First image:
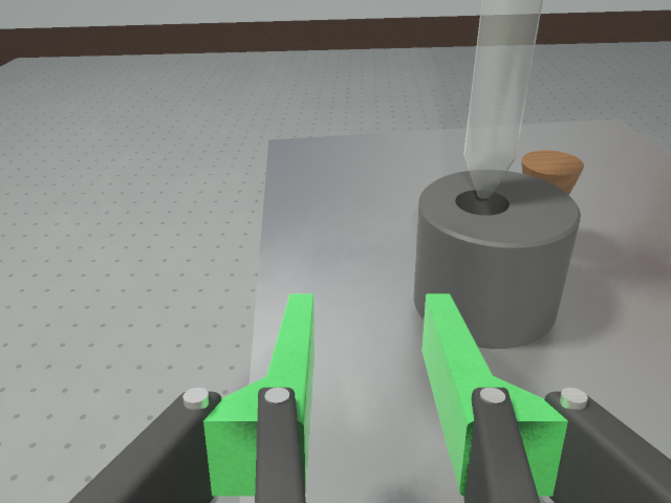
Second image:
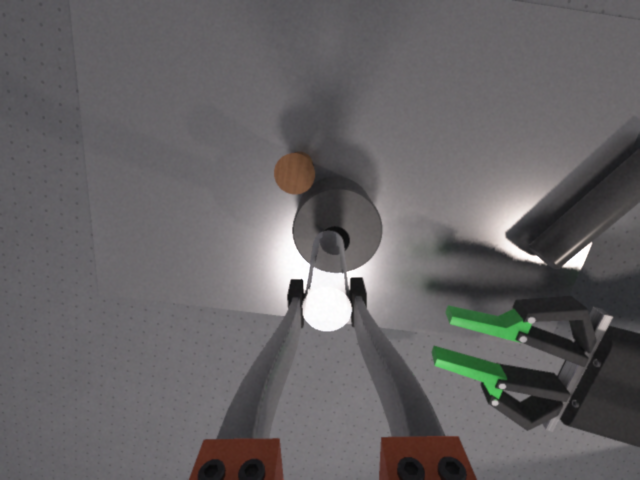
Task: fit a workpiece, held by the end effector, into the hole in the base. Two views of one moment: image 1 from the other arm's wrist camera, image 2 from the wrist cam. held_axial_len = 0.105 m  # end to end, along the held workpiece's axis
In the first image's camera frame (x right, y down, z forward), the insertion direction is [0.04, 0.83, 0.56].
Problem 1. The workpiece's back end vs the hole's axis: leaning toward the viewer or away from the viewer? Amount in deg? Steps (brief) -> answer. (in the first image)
If it were straight, the workpiece would be seen about 62° from end-on
It's seen about 64° from end-on
Its back end leans 64 - 62 = 2° away from the viewer, so its tip points toward the viewer
Answer: 2° away
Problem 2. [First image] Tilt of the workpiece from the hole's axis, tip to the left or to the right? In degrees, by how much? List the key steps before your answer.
Tip at x=483, y=196
50 mm back along its center line: x=500, y=78
If it were straight, that would be at x=498, y=79
The difference has a component of 2.1 px to the right
At about 2.71 px/mm, that's 2.1 / 2.71 = 0.8 mm
Its back end leans asin(0.8 / 50) = 1° that way, so its tip points to the left
Answer: 1° left
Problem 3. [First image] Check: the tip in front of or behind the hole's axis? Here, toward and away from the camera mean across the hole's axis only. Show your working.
The first image: tip at x=483, y=196, hole at x=482, y=202
The second image: tip at x=328, y=237, hole at x=334, y=240
Let g be the gap along the axis, d the offset away from the first image's camera, and s the offset to the right in the first image
s ≈ 0.3 mm
In the first image it looks 2.7 mm out along the axis: 0.88 g + 0.47 d = 2.7
In the second image it looks -4.2 mm across the axis (right is positive): -0.84 d + 0.55 s = -4.2
Solving: g = 0.3 mm, d = 5.2 mm
Answer: behind
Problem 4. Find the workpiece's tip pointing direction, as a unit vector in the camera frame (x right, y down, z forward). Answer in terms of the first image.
[0.01, 0.85, 0.53]
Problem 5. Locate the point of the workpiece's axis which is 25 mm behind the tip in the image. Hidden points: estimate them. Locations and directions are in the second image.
x=328, y=248
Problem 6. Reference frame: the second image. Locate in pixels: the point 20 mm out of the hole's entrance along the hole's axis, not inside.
x=335, y=250
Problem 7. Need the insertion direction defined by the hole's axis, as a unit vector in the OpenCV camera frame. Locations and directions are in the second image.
[0.01, -0.33, 0.95]
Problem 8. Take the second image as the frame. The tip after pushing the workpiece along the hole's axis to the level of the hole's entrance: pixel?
x=328, y=237
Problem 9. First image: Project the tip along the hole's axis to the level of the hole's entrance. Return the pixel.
x=483, y=196
